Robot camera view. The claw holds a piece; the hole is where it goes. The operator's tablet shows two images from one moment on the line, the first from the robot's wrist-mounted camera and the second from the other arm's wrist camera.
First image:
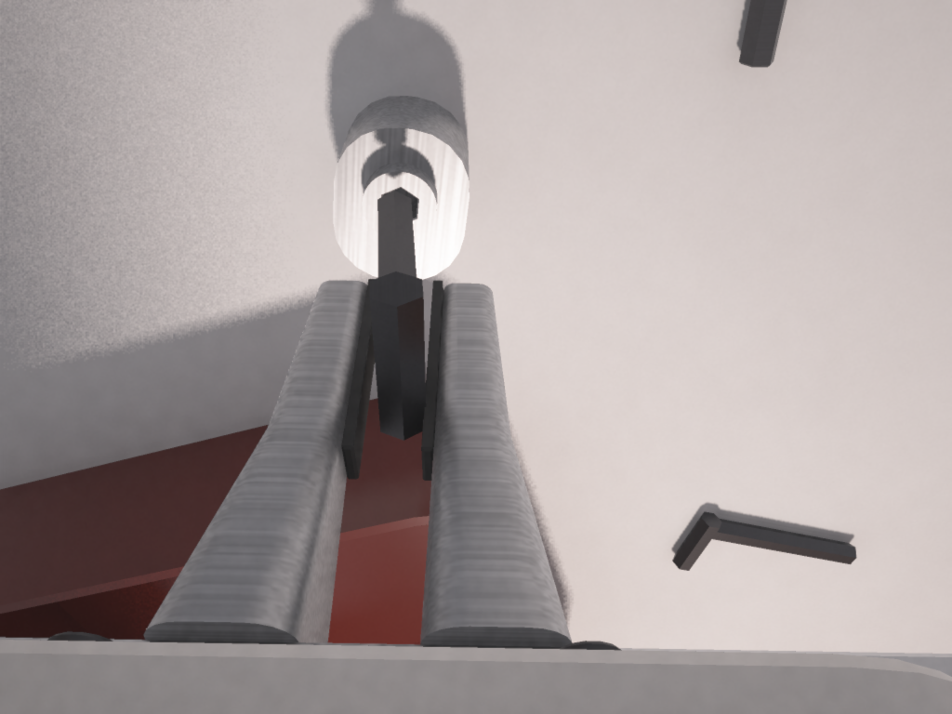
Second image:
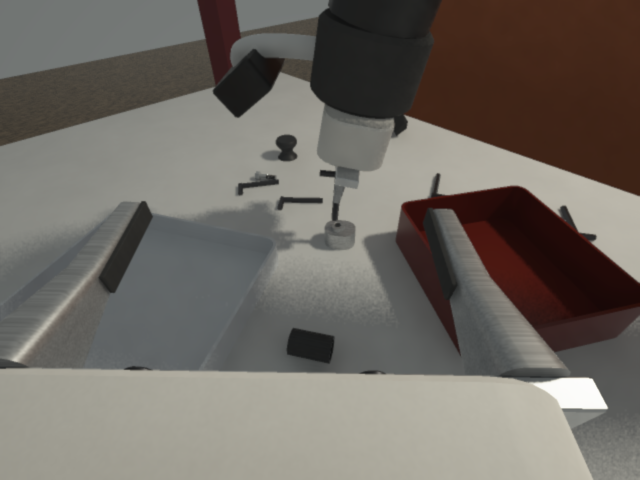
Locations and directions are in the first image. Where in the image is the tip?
(394, 206)
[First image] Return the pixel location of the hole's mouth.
(399, 206)
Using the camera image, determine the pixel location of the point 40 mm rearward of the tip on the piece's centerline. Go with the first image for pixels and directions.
(401, 371)
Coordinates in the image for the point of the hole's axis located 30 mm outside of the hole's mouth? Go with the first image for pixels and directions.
(384, 302)
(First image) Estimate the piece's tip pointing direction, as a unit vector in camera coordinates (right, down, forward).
[-0.10, -0.65, 0.75]
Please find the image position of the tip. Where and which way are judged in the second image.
(334, 219)
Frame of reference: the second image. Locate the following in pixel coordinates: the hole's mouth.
(337, 224)
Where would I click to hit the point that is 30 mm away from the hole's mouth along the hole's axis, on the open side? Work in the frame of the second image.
(338, 198)
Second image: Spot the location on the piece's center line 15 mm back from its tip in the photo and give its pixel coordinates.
(335, 205)
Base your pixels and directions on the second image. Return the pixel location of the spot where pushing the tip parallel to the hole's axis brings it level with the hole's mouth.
(334, 224)
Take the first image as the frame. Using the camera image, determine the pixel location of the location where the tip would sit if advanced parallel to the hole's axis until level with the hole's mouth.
(397, 190)
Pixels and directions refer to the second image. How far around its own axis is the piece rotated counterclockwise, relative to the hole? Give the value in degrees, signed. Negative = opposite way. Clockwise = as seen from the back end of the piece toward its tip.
6
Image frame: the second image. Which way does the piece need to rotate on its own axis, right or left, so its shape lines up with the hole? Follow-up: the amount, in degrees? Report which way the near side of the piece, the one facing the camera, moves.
Left, 6°
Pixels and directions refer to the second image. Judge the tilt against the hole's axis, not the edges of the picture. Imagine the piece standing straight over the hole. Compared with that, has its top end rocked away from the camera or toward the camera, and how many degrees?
Away from the camera, 5 degrees.
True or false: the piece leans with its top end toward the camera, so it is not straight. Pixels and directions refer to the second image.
False
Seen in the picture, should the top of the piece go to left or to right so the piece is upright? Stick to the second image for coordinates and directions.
left
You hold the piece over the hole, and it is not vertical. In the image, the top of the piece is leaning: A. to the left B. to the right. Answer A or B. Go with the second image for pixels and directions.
B
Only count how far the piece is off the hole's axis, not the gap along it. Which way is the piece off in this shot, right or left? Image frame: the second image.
It's off to the left.
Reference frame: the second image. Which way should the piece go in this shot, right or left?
It should go right.
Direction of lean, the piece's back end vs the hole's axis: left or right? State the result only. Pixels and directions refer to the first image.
Right
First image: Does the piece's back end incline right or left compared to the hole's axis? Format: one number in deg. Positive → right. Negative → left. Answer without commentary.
6
